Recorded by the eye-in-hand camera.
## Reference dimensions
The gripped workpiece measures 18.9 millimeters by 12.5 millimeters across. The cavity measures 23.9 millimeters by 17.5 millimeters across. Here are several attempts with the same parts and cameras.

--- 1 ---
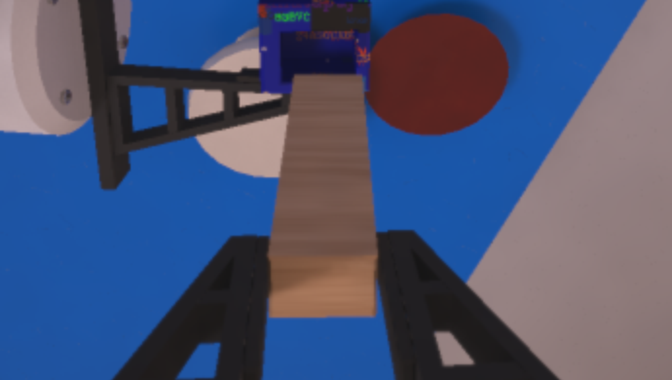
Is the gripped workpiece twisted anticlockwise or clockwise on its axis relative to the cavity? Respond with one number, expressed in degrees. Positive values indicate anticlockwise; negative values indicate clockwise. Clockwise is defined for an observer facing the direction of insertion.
0

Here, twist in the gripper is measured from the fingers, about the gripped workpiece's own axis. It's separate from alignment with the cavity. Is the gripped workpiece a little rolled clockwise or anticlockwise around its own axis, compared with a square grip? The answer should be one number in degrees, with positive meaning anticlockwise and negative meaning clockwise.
0

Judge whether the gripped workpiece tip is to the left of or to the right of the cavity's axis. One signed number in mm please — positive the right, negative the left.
+1.9

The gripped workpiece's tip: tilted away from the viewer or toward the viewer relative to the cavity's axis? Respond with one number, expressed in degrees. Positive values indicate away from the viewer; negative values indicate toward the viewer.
+4

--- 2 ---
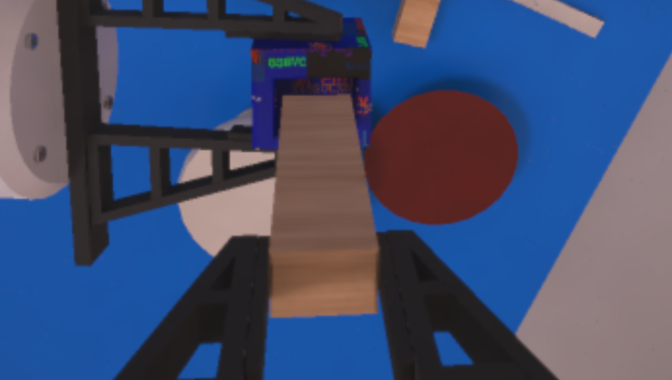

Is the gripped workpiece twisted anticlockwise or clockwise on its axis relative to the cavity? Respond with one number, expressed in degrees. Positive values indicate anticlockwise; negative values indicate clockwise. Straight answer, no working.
0

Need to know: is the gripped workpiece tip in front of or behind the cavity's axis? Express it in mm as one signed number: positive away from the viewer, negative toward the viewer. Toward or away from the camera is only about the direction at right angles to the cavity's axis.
+0.4

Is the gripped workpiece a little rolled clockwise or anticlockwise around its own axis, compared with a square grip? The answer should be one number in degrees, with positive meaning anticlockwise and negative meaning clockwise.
0

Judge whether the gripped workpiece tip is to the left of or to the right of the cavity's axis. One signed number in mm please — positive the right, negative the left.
+0.1

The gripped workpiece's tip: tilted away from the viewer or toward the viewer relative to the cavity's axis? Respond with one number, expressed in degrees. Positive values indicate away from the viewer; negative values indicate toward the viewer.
0

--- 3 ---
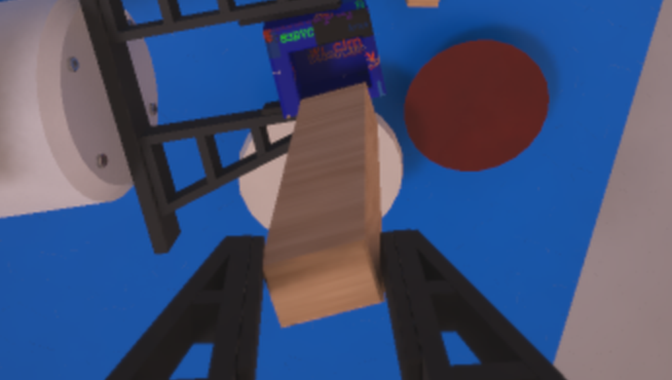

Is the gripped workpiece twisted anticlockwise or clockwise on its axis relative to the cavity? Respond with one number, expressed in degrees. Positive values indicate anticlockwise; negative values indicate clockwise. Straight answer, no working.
+4

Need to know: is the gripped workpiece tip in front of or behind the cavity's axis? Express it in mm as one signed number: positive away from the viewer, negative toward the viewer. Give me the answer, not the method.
+2.4

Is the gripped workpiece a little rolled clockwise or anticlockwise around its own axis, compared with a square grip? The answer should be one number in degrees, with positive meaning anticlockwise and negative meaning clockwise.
+17

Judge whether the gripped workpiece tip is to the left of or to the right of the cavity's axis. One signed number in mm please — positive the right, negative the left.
+0.9

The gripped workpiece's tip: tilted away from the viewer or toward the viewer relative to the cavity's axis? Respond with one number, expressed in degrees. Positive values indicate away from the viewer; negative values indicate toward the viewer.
0

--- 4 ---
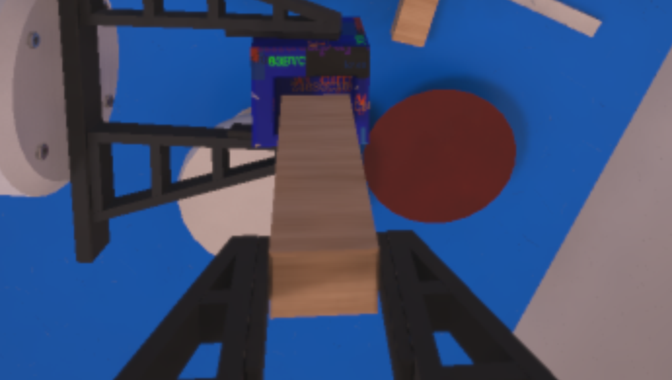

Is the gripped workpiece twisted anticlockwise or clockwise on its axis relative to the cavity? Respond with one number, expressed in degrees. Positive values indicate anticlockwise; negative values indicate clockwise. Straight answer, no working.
0

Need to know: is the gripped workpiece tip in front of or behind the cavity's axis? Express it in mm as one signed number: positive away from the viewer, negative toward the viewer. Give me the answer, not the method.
0.0

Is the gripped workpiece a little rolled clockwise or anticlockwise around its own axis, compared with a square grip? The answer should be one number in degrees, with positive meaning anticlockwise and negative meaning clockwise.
0

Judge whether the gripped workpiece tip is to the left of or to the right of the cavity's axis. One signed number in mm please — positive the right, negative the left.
0.0

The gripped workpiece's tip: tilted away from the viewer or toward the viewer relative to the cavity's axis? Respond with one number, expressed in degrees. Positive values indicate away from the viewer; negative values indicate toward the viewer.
0
